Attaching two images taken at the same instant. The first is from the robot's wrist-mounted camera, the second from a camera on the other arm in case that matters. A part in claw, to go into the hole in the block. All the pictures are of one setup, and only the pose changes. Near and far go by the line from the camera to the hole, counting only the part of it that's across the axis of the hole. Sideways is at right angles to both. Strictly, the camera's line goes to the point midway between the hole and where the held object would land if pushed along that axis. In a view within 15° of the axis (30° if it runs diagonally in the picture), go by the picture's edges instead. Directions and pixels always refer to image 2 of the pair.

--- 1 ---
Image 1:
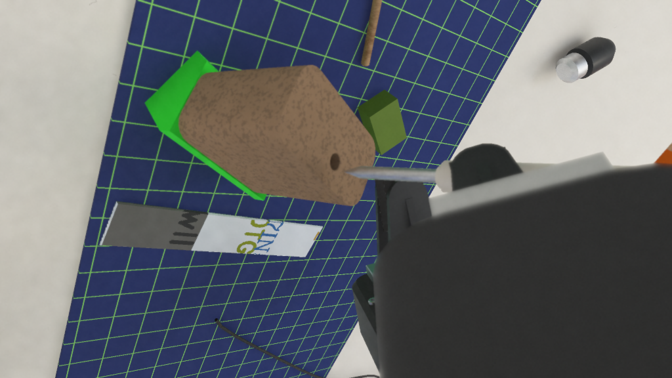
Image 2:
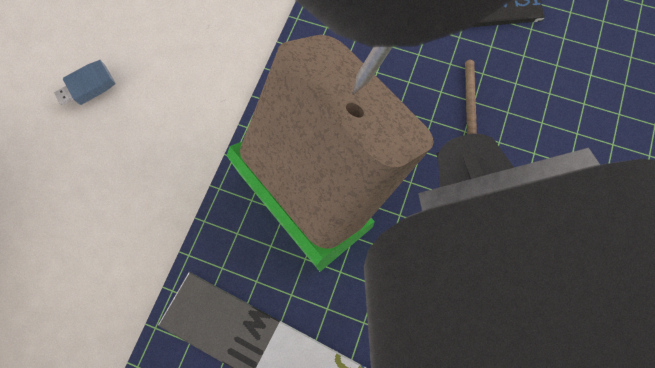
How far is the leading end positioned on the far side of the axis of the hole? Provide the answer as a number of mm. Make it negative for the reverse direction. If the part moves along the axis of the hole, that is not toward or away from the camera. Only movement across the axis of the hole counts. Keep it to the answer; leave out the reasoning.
-3.2

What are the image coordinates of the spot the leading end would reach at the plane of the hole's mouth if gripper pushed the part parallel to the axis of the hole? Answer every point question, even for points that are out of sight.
[343, 109]

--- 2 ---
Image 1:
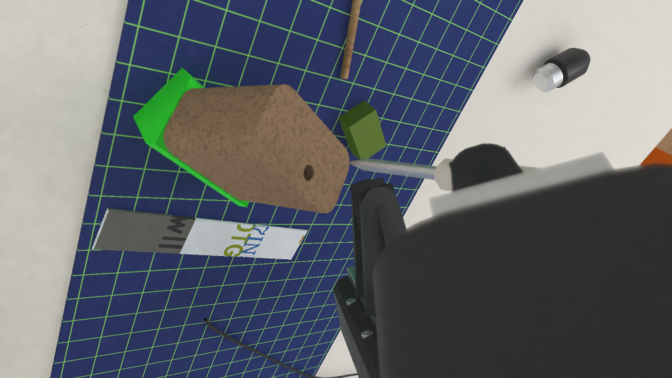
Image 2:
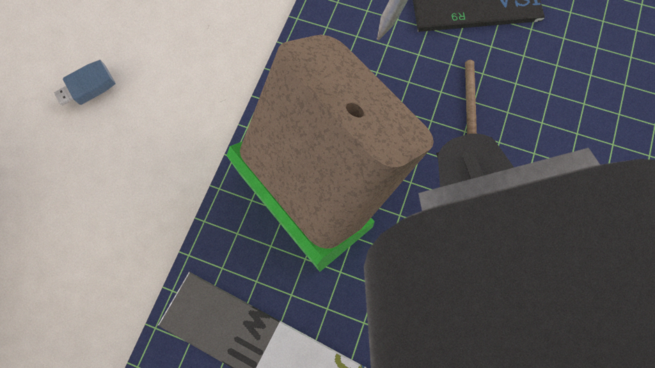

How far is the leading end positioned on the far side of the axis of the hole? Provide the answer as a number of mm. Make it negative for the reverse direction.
4.9

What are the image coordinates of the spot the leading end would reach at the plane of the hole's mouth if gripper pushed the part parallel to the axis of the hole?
[346, 93]

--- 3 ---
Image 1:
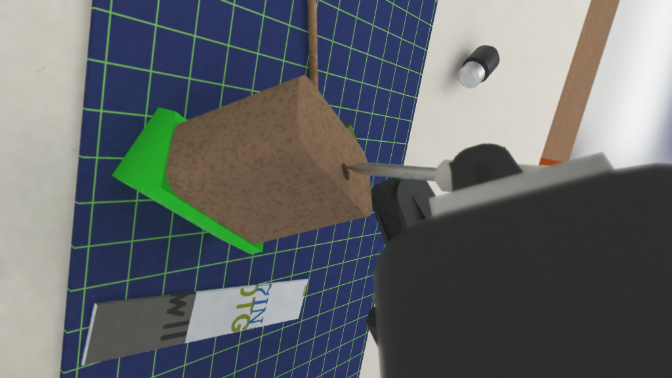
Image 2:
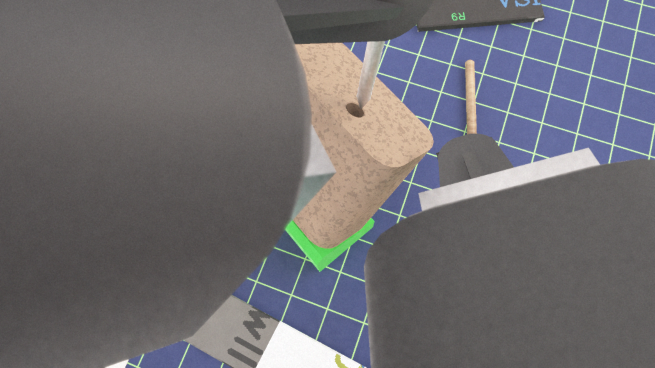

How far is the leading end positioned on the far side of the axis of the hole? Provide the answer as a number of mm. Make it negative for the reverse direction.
1.6

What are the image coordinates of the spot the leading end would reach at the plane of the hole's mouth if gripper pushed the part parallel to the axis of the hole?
[360, 109]

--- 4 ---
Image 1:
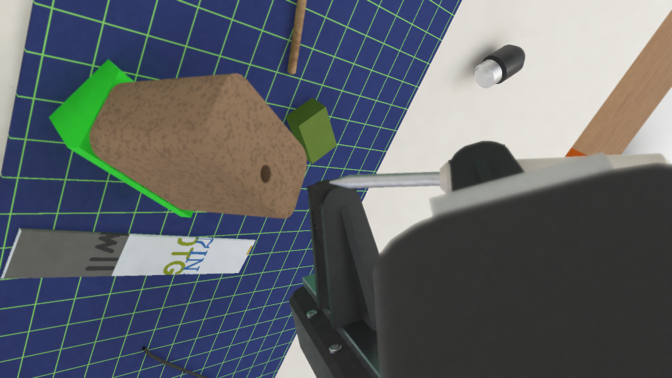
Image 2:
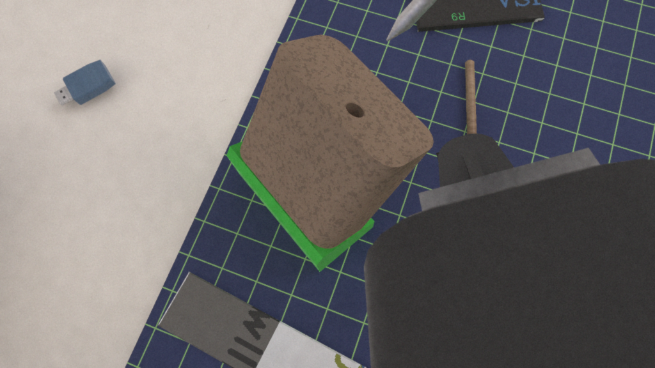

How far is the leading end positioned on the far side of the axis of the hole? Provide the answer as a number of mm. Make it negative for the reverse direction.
-2.0

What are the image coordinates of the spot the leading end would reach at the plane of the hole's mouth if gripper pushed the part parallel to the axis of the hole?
[346, 108]

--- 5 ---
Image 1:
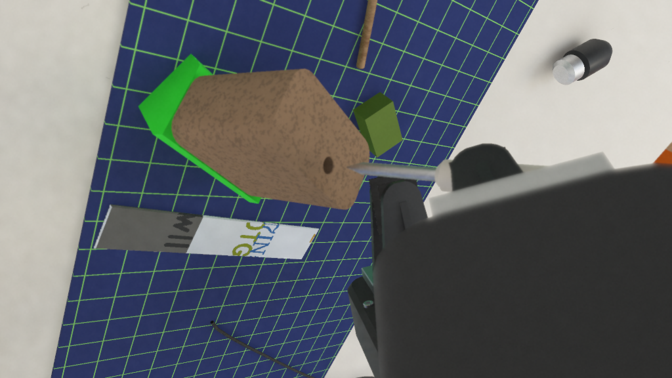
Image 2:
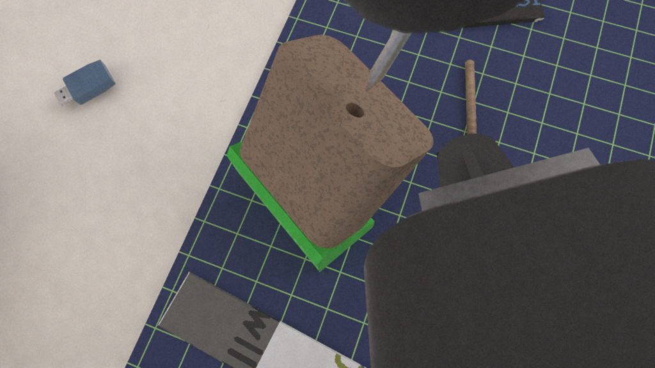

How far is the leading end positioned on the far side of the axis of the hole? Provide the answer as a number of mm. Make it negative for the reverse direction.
0.0

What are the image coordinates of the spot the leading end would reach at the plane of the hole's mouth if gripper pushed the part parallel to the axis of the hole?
[355, 109]
